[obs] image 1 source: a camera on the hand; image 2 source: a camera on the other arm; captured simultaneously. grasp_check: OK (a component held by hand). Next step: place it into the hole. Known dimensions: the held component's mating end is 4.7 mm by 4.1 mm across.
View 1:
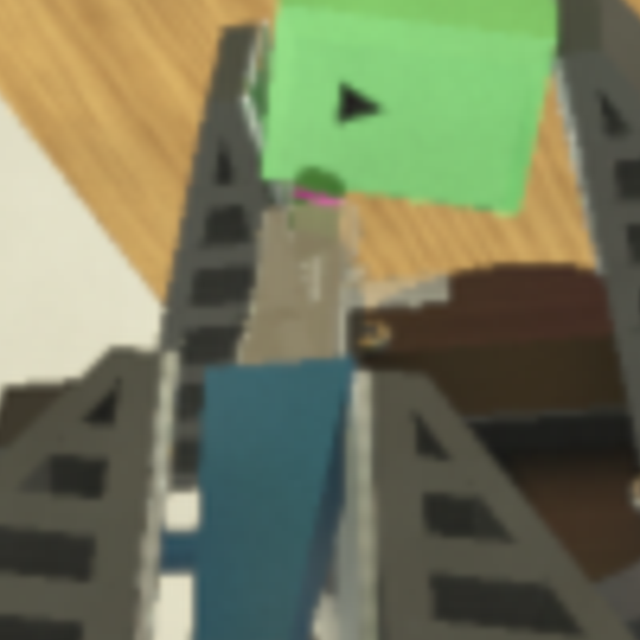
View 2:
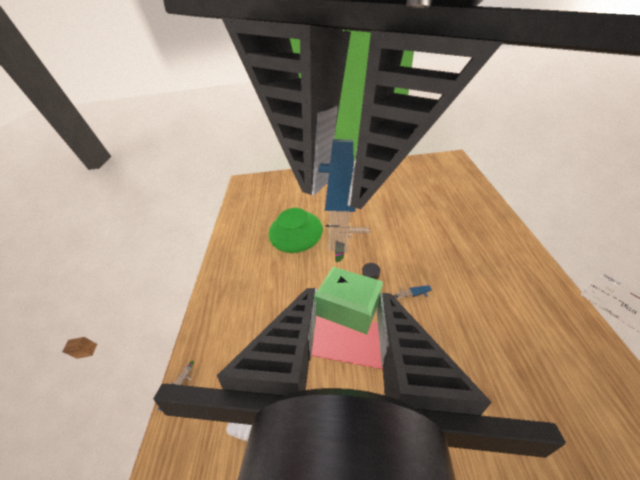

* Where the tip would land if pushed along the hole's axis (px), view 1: (329, 102)
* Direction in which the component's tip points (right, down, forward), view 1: [0.22, -0.55, 0.81]
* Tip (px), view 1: (319, 173)
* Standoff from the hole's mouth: 11.3 mm
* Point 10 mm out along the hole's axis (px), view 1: (346, 168)
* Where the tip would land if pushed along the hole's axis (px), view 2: (337, 278)
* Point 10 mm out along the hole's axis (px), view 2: (342, 264)
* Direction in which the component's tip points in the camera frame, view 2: [0.01, 0.82, 0.58]
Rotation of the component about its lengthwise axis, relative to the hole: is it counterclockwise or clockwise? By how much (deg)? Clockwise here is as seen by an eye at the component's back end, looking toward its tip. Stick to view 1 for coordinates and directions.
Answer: Unclear from this view: probably between 8 deg clockwise and 25 deg counterclockwise. A closer look or another angle would help.
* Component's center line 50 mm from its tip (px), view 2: (342, 152)
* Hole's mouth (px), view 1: (354, 105)
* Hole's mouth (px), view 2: (341, 280)
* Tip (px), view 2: (337, 261)
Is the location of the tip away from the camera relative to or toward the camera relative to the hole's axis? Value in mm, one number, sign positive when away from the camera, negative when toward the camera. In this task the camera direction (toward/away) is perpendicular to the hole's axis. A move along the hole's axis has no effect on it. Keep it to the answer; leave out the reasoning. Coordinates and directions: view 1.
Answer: 0.1
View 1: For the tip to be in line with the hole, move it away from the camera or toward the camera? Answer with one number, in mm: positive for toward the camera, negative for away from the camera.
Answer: 0.1
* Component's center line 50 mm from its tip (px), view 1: (252, 612)
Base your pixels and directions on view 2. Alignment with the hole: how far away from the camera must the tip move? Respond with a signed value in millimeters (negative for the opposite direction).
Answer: -0.8
